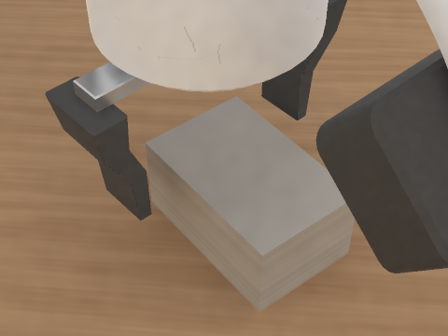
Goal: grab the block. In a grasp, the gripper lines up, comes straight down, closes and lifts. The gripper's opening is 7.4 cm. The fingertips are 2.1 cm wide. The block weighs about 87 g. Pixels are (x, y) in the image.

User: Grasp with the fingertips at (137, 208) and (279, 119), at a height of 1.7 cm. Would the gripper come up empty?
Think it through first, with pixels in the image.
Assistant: Way in: clear.
The fingers overlap it by 1.5 cm from their tips.
Width at the pads: 4.4 cm
Once gripped, the pads press on it head-on.
Weight: about 87 g
Center of mass: (247, 198), 2.3 cm horizontally from the middle of where it's gripped
The pads can hold that.
Answer: No
